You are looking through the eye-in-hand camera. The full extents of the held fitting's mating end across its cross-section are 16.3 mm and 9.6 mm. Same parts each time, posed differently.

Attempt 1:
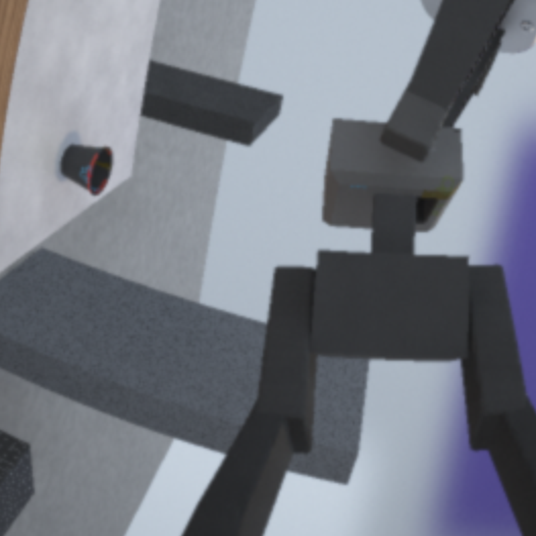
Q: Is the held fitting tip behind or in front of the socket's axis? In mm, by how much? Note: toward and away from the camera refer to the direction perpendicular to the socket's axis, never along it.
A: In front, 19.4 mm

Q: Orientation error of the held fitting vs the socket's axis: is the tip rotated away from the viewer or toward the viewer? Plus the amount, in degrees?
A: Toward, 7°

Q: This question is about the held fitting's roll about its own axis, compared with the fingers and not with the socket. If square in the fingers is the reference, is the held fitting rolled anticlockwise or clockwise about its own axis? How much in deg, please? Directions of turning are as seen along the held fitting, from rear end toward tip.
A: 0°
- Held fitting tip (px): (393, 203)
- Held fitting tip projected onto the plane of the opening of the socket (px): (394, 180)
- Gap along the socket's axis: 6.1 mm

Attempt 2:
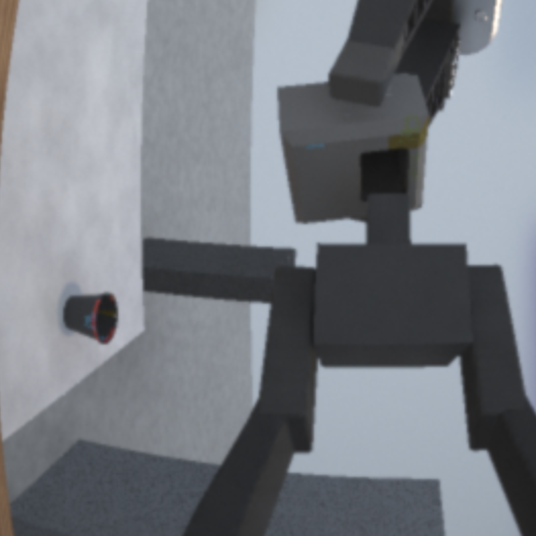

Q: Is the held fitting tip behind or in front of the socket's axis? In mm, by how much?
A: Behind, 5.9 mm

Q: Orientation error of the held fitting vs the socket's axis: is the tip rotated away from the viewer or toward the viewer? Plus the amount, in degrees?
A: Toward, 13°

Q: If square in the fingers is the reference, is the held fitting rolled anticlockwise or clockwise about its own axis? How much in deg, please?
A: Clockwise, 1°
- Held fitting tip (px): (386, 206)
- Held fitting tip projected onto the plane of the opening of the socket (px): (383, 191)
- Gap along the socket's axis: 4.9 mm

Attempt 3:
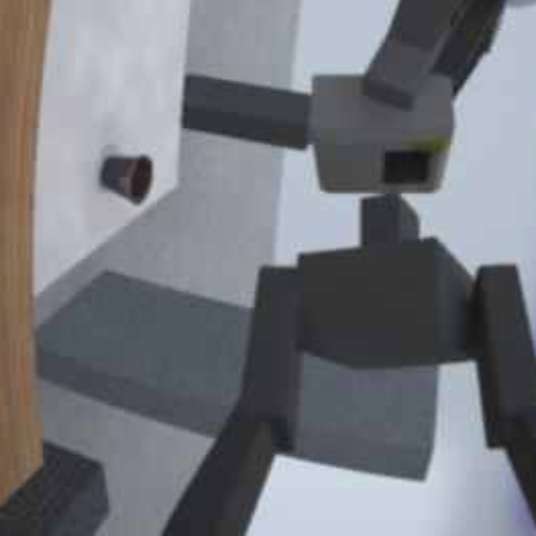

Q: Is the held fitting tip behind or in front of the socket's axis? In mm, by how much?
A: In front, 1.1 mm

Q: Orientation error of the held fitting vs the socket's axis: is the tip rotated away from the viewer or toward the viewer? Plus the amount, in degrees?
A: 0°

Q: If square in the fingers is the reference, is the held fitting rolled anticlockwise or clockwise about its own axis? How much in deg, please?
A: Anticlockwise, 22°
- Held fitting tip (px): (390, 206)
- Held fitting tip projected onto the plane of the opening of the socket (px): (389, 166)
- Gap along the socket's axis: 10.7 mm

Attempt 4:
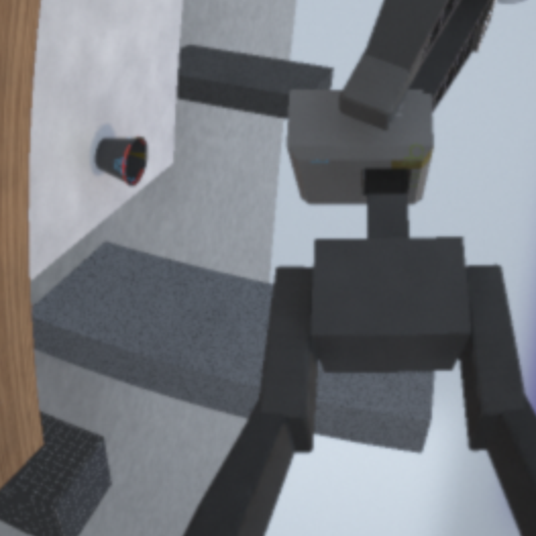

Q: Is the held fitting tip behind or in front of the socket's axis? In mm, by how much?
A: 0.0 mm

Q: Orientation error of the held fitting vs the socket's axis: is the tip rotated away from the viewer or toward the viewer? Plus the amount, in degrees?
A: Away, 8°

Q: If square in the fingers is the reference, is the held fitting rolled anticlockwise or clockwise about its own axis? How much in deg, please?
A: Anticlockwise, 1°
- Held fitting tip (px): (386, 209)
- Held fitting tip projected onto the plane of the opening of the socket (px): (386, 183)
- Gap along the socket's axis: 7.0 mm
